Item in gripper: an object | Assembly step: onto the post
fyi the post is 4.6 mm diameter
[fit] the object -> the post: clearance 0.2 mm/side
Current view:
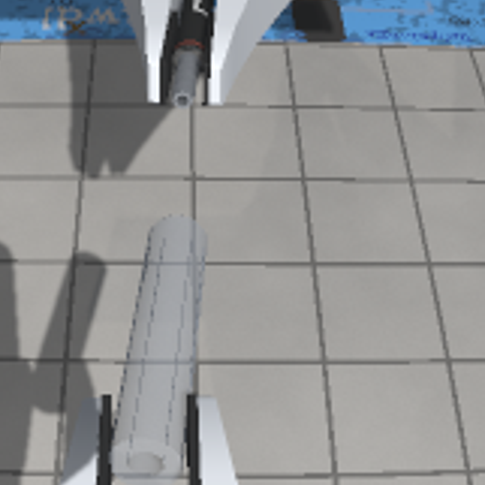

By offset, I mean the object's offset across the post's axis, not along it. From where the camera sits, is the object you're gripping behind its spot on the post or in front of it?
Behind
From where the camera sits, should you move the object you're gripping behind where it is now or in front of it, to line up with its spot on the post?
In front
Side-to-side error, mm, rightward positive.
2.8 mm
